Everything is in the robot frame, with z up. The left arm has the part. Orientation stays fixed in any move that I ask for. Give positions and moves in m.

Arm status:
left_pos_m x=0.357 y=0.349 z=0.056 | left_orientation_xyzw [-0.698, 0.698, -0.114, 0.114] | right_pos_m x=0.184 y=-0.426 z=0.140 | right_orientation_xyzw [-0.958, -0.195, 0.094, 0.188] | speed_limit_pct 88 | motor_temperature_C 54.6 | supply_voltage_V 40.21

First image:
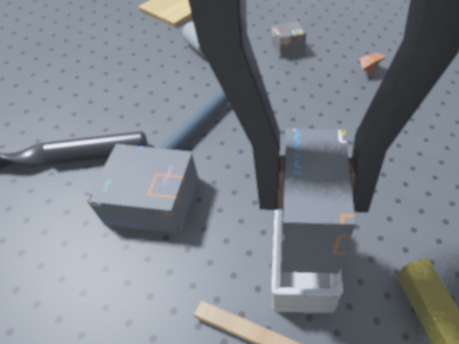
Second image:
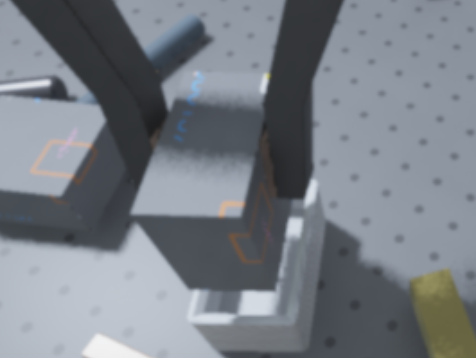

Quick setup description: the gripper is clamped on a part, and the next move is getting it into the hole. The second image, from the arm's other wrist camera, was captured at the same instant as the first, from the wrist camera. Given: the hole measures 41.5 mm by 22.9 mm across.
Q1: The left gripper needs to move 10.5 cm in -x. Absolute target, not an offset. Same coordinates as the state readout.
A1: x=0.252 y=0.349 z=0.056
